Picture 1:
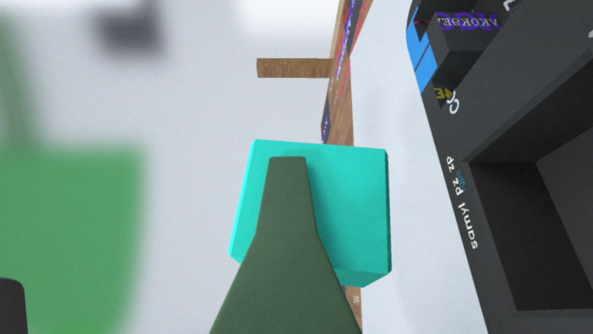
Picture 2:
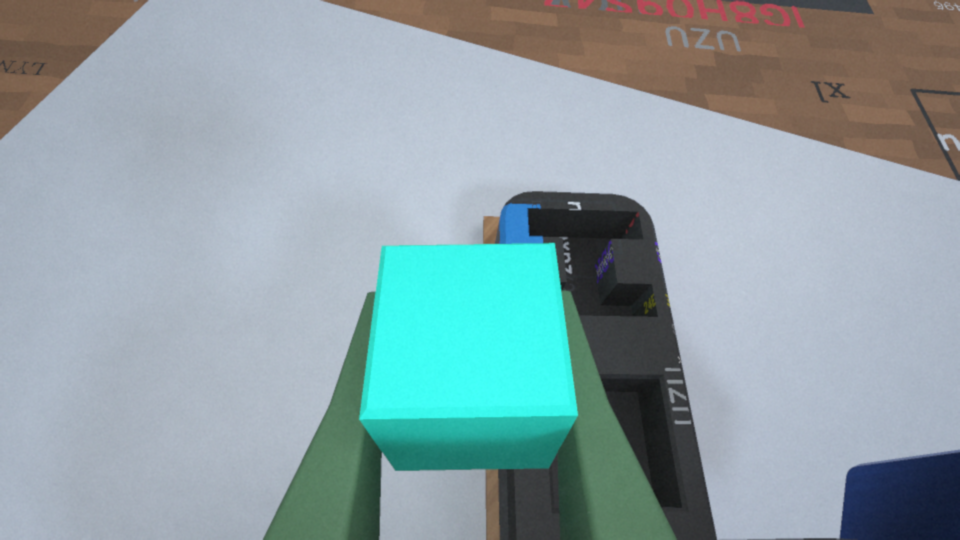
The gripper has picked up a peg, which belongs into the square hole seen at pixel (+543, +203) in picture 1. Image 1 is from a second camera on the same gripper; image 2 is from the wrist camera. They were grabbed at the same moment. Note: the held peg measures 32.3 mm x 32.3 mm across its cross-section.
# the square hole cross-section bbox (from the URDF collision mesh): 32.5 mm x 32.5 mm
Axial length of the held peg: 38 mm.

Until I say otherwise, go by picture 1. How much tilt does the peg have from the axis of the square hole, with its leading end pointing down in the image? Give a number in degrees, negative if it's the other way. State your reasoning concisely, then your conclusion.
Leading end at [377, 224]
30 mm back along its center line: [276, 214]
If it were straight, that would be at [275, 226]
The difference has a component of 11.9 px up in the image
At about 3.42 px/mm, that's 11.9 / 3.42 = 3.5 mm
Its back end leans asin(3.5 / 30) = 7° that way, so its leading end points down in the image
Answer: 7
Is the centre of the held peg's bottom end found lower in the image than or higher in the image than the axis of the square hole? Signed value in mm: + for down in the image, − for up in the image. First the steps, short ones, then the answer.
Leading end at [377, 224], square hole at [543, 203]
Gap along the axis ≈ 16.9 mm
Pushed straight in, it lands at [433, 223]
Its miss has a component of 17.1 px down in the image
Scale that way ≈ 4.38 px/mm
Offset = 17.1 / 4.38 = 3.9 mm
Answer: 3.9
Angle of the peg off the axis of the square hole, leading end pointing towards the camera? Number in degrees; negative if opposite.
6
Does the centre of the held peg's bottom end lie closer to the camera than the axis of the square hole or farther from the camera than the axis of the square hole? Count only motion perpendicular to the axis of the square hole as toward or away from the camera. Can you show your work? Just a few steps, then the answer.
Picture 1: leading end at [377, 224], square hole at [543, 203]
Picture 2: leading end at [471, 396], square hole at [611, 439]
Let g be the gap along the axis, d the offset away from picture 1's camera, and s the offset downward in picture 1
s ≈ 3.9 mm
In picture 1 it looks 38.2 mm out along the axis: 0.74 g + 0.67 d - 0.03 s = 38.2
In picture 2 it looks -25.6 mm out along the axis: 0.34 g - 0.76 d - 0.55 s = -25.6
Solving: g = 17.0 mm, d = 38.5 mm
Answer: farther
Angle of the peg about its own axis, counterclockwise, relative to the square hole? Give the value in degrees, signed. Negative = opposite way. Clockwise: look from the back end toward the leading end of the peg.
0
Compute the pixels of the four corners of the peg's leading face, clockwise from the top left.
[388, 155], [392, 270], [367, 283], [368, 196]
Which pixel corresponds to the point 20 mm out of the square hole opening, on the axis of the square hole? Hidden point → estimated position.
[428, 204]
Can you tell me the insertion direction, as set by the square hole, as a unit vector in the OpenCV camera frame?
[1.00, -0.01, 0.04]
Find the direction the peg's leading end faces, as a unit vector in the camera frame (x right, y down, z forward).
[0.99, 0.09, -0.08]
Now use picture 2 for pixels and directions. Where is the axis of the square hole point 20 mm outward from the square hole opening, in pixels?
[640, 428]
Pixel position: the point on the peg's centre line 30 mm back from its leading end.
[469, 339]
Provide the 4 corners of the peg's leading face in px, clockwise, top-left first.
[411, 339], [531, 337], [541, 463], [402, 466]
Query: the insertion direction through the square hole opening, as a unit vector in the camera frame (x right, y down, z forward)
[-0.07, 0.44, 0.89]
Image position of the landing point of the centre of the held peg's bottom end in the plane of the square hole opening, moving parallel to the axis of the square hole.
[468, 409]
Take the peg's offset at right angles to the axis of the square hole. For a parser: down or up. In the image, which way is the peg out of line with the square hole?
up
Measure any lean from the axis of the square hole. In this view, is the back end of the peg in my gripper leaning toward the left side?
Yes
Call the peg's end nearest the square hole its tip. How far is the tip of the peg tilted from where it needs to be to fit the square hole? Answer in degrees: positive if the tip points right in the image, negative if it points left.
+4°
